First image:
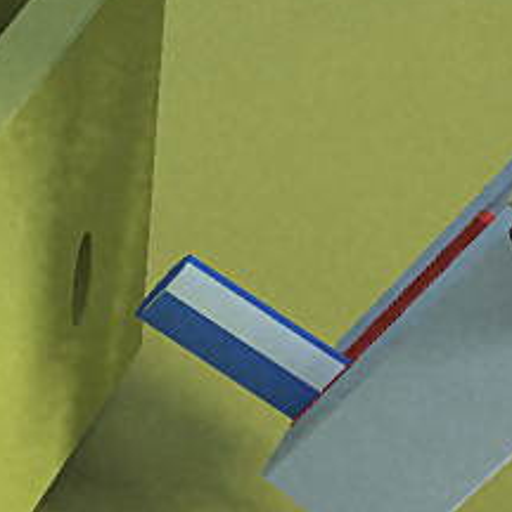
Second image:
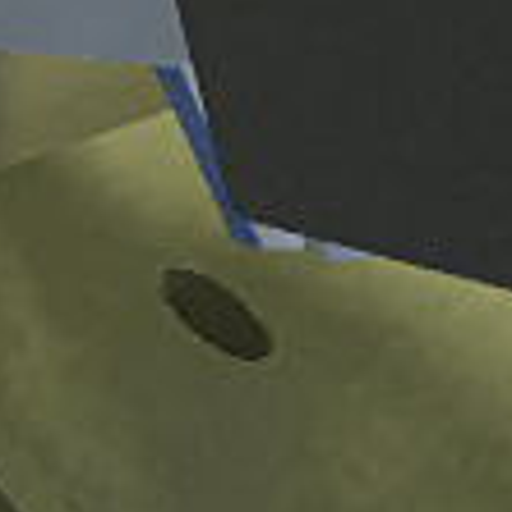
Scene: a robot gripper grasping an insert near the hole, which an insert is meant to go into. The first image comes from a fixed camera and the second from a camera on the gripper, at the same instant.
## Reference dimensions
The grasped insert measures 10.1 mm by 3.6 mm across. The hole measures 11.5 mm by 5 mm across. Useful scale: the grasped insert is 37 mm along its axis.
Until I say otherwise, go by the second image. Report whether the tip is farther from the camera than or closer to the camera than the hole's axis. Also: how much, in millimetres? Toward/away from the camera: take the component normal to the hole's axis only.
1.6 mm closer

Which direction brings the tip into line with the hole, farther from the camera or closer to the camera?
farther
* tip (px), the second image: (274, 236)

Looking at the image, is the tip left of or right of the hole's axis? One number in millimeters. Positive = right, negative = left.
3.6

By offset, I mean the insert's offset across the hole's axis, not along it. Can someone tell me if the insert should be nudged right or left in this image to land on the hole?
It should be nudged left.

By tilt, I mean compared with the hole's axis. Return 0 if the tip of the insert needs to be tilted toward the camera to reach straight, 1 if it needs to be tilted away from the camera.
1

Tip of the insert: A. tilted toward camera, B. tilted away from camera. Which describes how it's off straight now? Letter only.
A
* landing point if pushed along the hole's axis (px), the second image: (263, 331)
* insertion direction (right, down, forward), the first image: [-0.89, -0.22, 0.39]

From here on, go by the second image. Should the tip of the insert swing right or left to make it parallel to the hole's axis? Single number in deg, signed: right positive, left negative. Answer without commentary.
-28

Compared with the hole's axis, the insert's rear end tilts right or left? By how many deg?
28 deg left
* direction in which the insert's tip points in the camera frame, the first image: [-0.83, -0.55, -0.06]
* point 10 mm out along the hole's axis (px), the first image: (176, 307)
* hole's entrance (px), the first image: (82, 280)
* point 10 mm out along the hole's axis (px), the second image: (223, 205)
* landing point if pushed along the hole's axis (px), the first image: (78, 261)
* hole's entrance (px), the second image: (213, 310)
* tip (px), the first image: (162, 285)

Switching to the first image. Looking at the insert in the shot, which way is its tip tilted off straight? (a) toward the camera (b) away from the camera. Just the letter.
a

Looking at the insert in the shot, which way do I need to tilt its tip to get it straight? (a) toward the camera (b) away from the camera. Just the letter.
b
